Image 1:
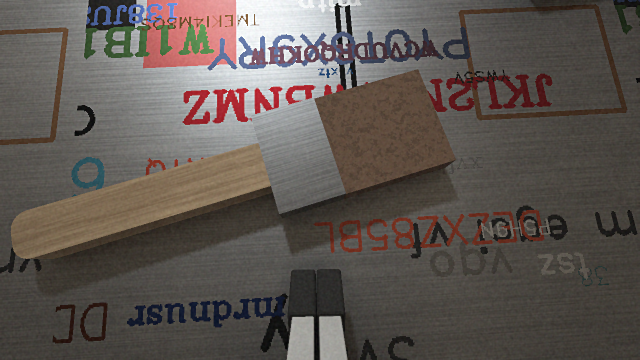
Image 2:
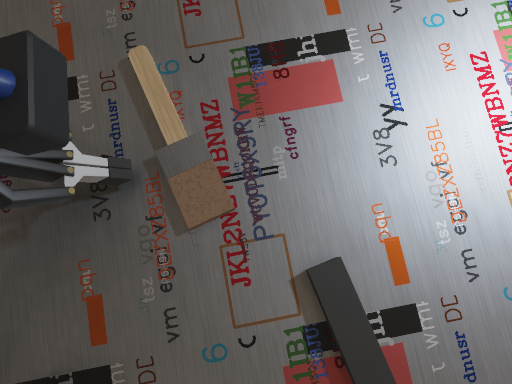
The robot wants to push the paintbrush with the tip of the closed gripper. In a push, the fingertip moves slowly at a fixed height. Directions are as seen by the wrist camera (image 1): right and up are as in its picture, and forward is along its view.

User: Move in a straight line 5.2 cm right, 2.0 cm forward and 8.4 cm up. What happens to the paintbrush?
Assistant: It slides, and turns counterclockwise by about 20° (seen from above).
